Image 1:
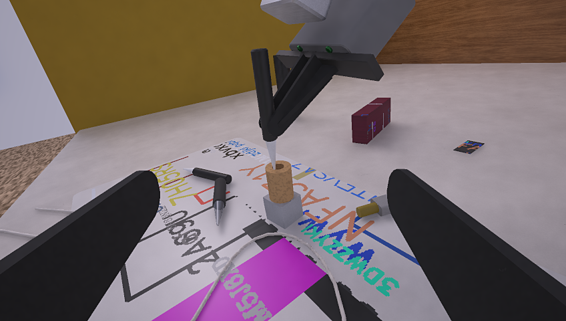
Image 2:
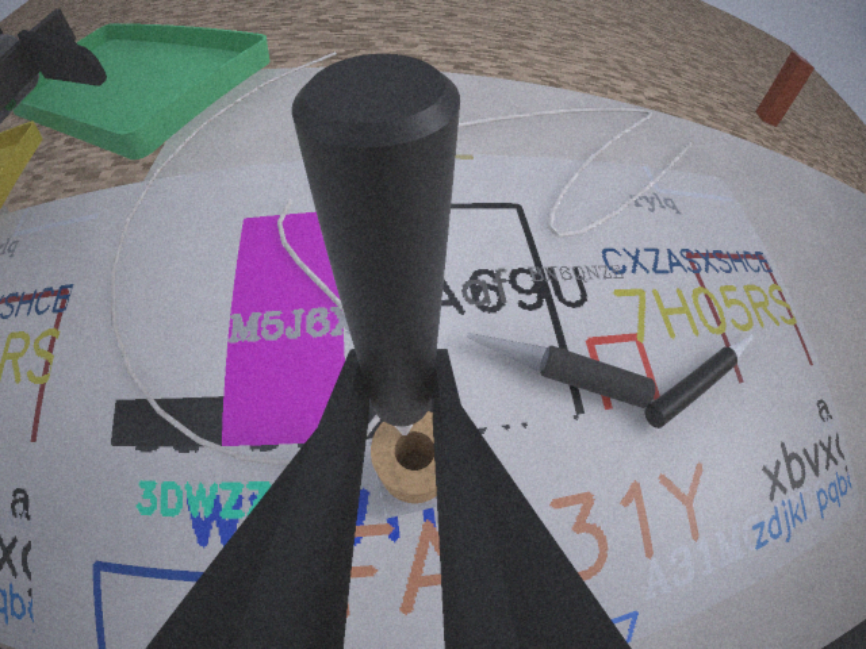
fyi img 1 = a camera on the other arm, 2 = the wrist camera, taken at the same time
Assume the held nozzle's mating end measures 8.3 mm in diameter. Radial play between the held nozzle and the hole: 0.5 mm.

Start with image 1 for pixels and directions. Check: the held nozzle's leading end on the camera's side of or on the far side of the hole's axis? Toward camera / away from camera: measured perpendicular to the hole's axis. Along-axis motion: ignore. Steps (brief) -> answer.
Tip at [274, 169], hole at [278, 166]
Gap along the axis ≈ 0.4 mm
Pushed straight in, it lands at [274, 169]
Its miss has a component of 2.5 px towards the camera
Scale that way ≈ 0.63 px/mm
Offset = 2.5 / 0.63 = 4.0 mm
So: Camera's side
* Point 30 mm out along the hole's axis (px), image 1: [273, 130]
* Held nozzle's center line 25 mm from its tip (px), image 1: [270, 139]
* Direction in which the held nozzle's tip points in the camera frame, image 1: [0.09, 0.89, 0.45]
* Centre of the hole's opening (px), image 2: [414, 450]
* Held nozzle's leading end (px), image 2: [404, 432]
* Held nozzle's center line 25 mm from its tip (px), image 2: [401, 399]
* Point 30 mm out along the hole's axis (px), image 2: [414, 415]
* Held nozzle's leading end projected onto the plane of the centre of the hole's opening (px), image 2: [404, 432]
